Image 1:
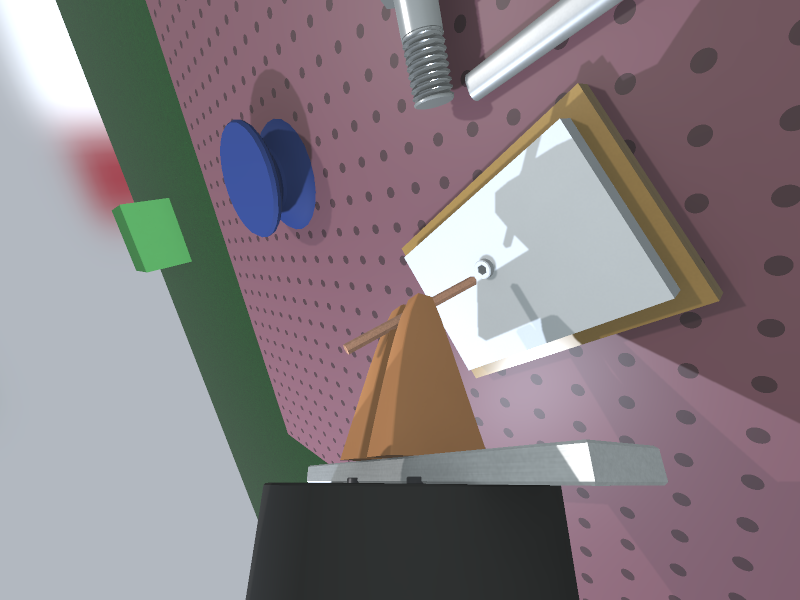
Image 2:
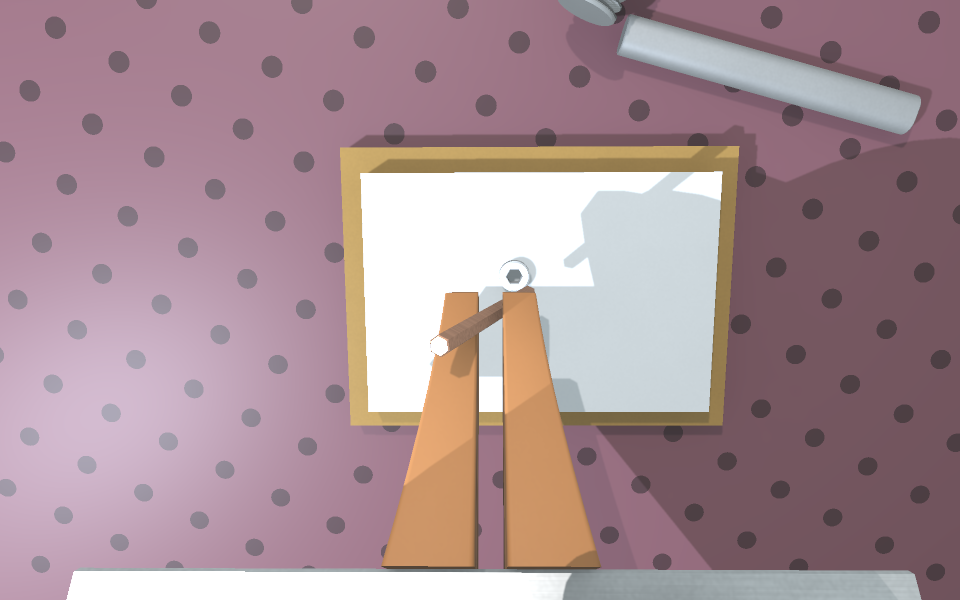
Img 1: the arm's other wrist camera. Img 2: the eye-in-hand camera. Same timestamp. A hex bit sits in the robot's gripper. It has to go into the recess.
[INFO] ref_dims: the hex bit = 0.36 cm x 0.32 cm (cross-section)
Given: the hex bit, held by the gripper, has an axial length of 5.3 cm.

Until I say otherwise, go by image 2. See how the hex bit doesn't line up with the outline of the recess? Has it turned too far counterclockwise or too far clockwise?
clockwise
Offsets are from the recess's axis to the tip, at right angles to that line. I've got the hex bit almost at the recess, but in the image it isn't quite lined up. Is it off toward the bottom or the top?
bottom
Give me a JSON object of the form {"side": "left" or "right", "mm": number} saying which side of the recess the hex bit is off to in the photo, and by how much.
{"side": "right", "mm": 2.9}
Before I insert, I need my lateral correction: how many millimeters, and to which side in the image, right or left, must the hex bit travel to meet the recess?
2.9 mm, left
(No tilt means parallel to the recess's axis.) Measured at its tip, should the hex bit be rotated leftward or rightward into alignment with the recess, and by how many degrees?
Leftward, 18°
